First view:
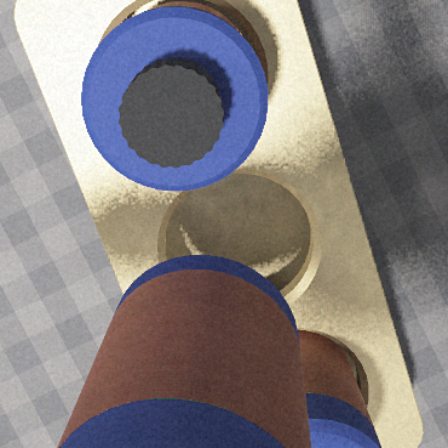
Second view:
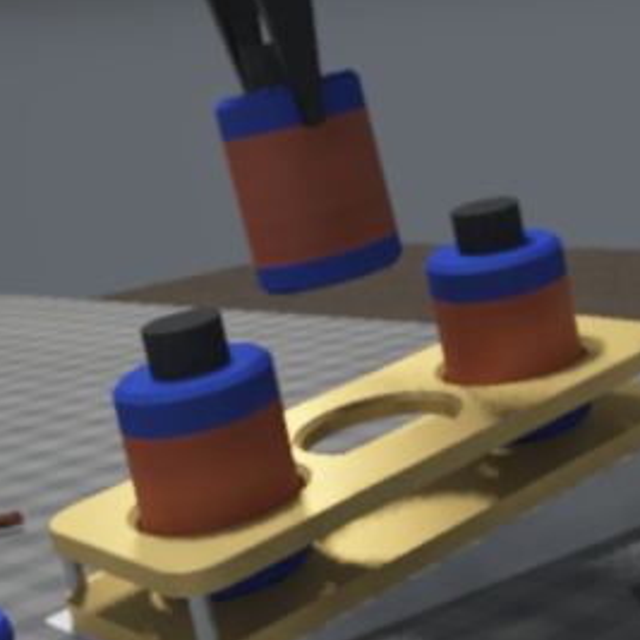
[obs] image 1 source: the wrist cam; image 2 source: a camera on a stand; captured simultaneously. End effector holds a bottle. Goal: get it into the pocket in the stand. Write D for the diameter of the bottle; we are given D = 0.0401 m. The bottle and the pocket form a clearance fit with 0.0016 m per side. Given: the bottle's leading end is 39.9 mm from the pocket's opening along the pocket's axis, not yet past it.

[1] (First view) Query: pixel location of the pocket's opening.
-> (239, 247)

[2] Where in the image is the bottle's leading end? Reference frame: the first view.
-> (205, 334)

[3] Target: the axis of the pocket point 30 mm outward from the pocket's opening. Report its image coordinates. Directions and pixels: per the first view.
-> (247, 305)

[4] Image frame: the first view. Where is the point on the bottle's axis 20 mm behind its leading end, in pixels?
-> (195, 401)

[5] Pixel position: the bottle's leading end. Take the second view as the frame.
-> (333, 275)

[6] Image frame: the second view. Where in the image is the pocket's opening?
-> (377, 421)

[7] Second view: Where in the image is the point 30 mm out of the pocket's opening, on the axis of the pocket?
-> (355, 315)

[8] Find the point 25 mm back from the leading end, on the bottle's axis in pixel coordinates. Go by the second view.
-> (310, 187)

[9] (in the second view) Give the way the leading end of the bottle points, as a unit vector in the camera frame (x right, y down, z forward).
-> [0.24, 0.97, 0.07]

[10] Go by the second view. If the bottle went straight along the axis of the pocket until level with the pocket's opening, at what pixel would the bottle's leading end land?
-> (362, 414)

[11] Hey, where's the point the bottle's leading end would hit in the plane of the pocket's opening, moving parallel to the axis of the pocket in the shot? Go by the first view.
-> (204, 250)

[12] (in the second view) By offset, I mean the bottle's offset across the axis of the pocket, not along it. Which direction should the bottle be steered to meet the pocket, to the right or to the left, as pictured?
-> It should be steered to the right.

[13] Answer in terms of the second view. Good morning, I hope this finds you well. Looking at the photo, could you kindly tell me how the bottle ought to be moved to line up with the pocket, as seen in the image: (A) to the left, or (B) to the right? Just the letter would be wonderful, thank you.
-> B

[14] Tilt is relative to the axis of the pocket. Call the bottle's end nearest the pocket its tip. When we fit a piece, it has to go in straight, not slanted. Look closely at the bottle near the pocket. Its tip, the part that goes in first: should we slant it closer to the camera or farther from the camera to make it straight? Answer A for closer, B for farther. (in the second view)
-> B

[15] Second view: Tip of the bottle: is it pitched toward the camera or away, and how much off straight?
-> Toward, 5°

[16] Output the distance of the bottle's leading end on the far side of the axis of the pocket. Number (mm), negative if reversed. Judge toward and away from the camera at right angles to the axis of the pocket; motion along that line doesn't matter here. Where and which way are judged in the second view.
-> 9.3

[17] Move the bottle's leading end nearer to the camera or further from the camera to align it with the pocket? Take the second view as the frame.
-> Nearer

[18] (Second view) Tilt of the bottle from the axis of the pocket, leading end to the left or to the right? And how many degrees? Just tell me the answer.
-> 2° right

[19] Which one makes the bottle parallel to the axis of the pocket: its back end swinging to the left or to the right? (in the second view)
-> Right
